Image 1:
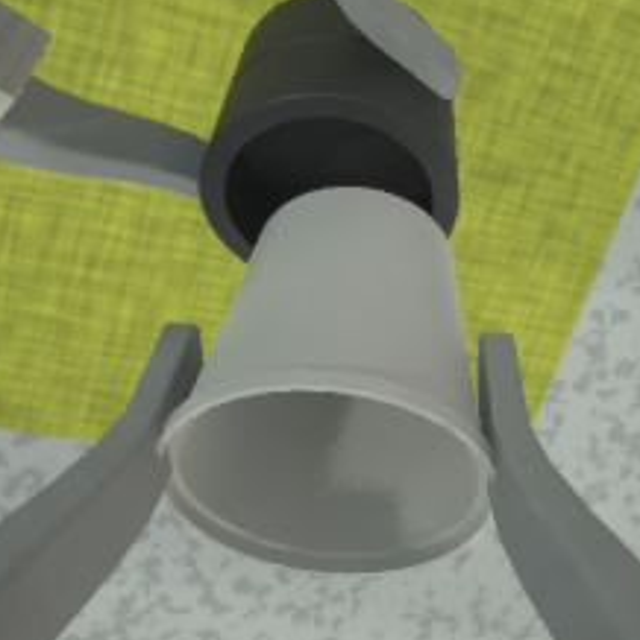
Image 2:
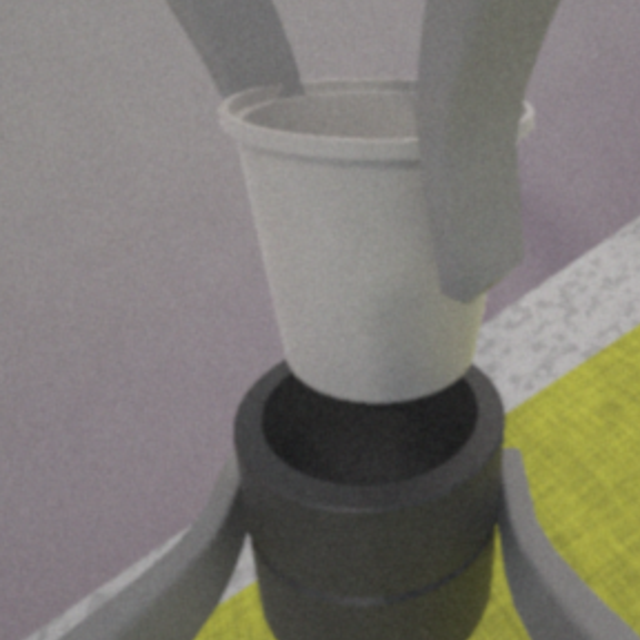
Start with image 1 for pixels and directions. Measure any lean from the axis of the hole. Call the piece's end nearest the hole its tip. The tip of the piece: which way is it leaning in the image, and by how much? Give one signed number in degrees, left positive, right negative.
-2°

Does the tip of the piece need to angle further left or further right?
Further left

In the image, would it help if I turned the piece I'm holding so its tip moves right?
No

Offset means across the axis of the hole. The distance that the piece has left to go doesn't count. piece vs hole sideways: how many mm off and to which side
5.3 mm, right

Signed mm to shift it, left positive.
5.3 mm

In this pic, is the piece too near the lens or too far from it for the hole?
Too far

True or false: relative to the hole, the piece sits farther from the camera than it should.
True
